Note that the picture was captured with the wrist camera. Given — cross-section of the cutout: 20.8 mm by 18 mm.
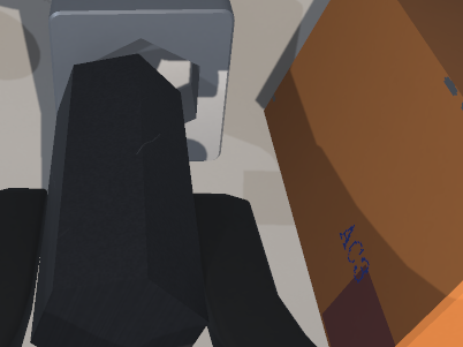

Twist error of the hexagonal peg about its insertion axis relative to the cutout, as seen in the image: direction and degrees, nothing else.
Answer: clockwise 18°
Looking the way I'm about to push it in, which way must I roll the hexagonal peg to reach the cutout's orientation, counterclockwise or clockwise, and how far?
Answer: Counterclockwise, 18°.
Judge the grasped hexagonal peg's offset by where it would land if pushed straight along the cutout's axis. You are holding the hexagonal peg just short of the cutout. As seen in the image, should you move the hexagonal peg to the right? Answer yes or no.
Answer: Yes
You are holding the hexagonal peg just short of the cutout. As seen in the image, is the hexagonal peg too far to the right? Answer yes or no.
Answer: No
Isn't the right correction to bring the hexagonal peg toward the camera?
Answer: No
